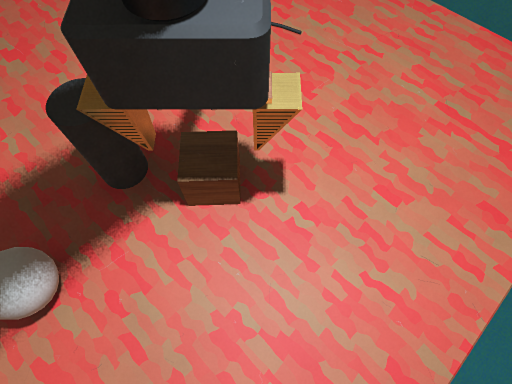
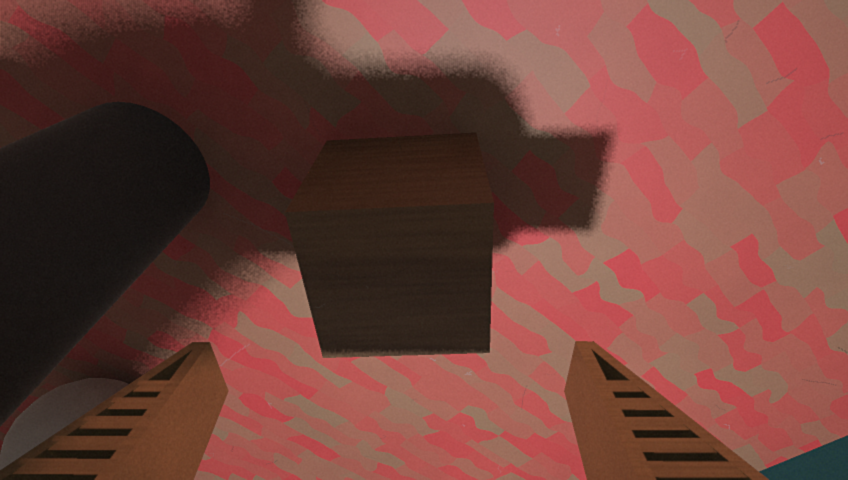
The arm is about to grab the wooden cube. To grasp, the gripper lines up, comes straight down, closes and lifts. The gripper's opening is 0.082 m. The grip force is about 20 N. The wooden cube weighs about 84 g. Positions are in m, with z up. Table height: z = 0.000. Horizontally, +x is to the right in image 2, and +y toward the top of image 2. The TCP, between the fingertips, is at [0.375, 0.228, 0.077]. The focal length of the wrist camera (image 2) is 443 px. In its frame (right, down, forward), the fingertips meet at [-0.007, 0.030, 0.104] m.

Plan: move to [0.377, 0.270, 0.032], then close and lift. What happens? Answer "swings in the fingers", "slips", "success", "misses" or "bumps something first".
misses

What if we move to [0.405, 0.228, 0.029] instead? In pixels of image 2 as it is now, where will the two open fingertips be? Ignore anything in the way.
[371, 254] and [624, 252]

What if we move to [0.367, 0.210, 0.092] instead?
[175, 471] and [535, 473]

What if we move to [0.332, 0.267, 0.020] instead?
[121, 126] and [396, 122]
